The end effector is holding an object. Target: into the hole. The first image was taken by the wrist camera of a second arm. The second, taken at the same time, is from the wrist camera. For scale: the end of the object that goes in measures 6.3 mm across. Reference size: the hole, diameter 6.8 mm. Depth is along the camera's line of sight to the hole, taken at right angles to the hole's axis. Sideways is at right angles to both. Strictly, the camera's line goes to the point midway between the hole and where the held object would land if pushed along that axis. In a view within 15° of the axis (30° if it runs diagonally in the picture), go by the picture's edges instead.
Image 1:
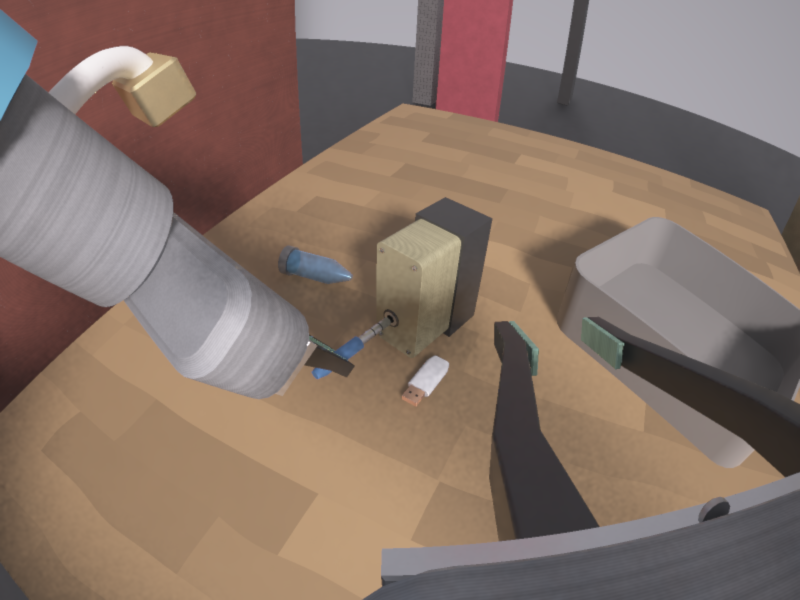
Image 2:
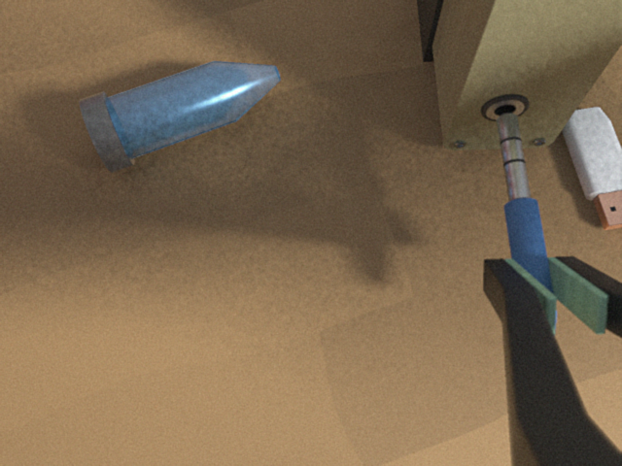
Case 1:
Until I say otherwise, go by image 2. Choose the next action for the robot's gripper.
It's lined up and straight, so push it straight in.
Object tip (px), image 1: [388, 320]
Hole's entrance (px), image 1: [390, 318]
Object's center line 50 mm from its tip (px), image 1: [337, 358]
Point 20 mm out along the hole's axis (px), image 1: [371, 333]
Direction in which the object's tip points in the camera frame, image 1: [0.66, -0.48, 0.58]
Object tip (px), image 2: [506, 116]
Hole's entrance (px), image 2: [505, 110]
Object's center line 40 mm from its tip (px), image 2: [525, 236]
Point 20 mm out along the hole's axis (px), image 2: [513, 167]
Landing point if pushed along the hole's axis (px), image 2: [505, 109]
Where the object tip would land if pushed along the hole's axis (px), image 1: [390, 318]
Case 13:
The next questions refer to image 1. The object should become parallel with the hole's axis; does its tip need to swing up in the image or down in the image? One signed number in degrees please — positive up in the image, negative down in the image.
0
